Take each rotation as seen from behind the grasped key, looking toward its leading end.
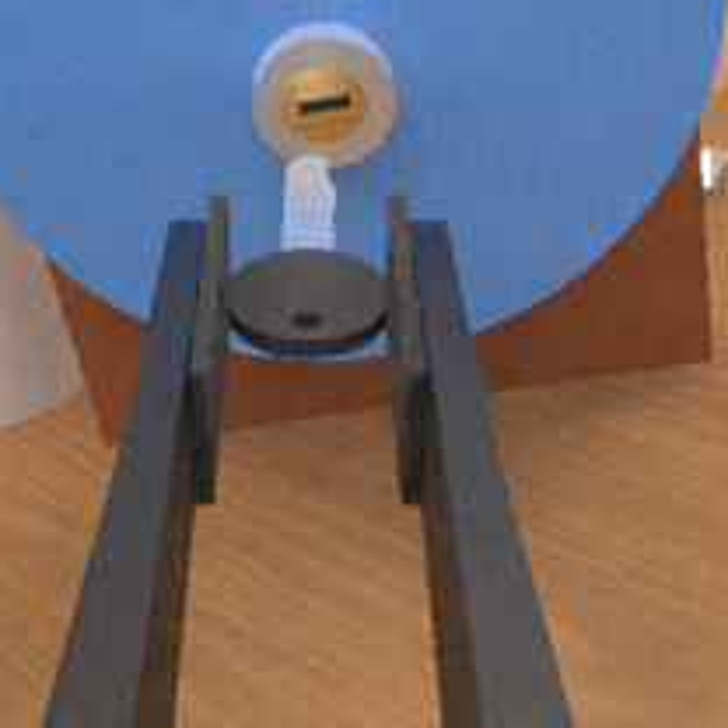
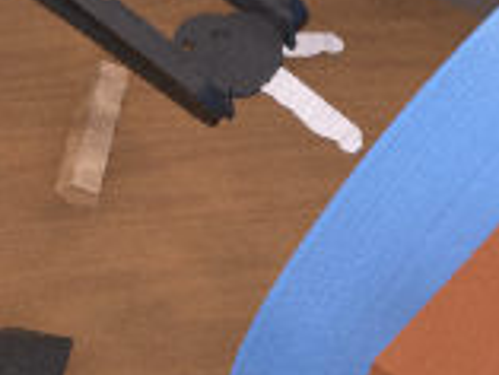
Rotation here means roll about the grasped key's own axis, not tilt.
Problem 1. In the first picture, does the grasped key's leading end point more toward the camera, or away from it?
away
